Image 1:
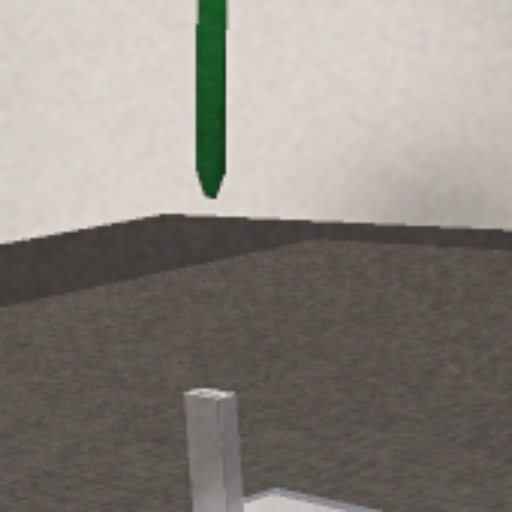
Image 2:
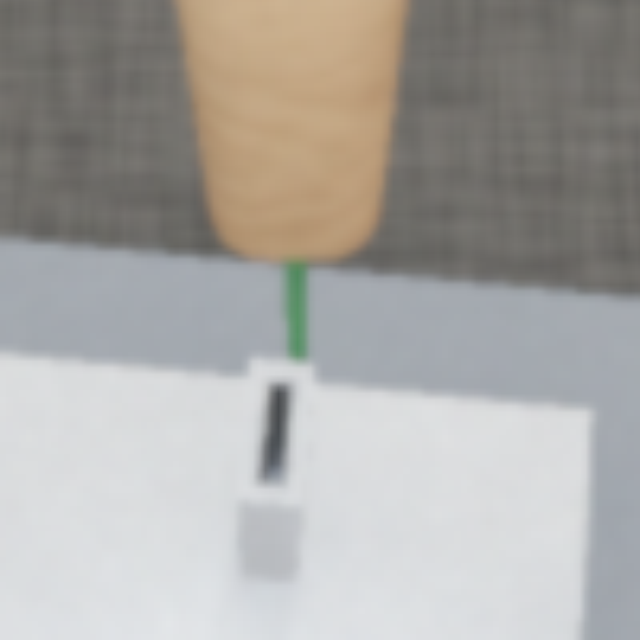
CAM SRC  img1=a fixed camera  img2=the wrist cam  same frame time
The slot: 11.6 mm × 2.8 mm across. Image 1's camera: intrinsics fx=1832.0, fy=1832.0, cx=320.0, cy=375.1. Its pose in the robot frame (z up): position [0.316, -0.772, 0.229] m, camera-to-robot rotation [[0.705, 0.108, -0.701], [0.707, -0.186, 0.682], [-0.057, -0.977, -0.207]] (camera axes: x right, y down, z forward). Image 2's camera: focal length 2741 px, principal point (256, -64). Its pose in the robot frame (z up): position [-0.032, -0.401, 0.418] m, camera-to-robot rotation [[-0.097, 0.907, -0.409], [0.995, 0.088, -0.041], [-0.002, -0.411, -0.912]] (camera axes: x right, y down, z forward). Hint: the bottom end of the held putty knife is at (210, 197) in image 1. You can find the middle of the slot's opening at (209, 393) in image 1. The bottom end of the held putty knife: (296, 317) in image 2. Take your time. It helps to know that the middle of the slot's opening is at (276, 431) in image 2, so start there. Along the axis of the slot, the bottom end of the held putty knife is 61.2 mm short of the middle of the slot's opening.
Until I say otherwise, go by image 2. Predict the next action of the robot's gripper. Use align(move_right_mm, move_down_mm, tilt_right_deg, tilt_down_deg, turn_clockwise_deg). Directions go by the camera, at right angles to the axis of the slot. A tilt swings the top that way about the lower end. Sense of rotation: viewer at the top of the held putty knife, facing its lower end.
align(-1.6, -4.4, 1, -7, 6)
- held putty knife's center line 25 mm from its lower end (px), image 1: (210, 116)
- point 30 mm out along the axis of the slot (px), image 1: (203, 298)
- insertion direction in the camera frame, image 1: [0.06, 0.98, 0.21]
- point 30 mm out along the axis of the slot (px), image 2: (277, 361)
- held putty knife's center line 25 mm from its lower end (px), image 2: (296, 268)
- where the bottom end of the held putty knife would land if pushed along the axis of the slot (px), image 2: (290, 469)
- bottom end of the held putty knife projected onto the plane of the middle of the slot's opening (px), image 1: (223, 393)
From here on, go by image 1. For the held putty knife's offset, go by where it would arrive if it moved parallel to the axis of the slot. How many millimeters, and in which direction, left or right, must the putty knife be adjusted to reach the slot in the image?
4.3 mm, left
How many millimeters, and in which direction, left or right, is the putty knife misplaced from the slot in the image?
4.3 mm, right
